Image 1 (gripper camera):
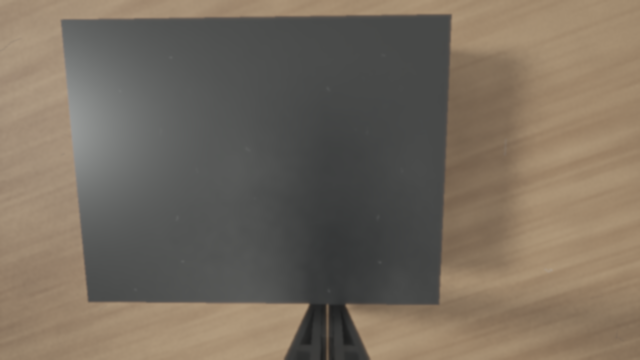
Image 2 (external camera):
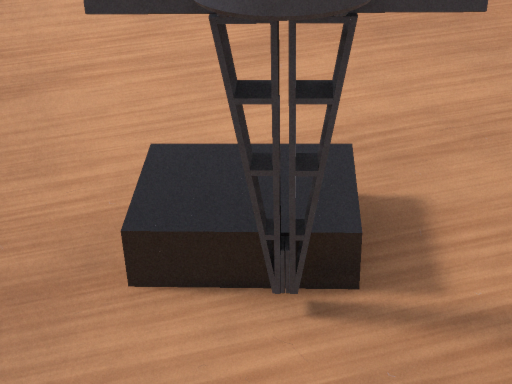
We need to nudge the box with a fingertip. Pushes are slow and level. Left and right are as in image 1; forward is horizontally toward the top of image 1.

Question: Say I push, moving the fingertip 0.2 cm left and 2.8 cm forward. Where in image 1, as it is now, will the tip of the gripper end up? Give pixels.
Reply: (322, 229)

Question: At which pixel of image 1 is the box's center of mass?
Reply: (267, 164)

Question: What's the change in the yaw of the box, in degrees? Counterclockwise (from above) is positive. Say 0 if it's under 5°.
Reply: 6

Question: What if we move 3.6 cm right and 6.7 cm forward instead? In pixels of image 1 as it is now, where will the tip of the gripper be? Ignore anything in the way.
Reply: (446, 103)

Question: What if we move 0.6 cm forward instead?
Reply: (327, 293)

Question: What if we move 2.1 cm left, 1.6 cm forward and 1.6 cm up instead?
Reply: (250, 286)
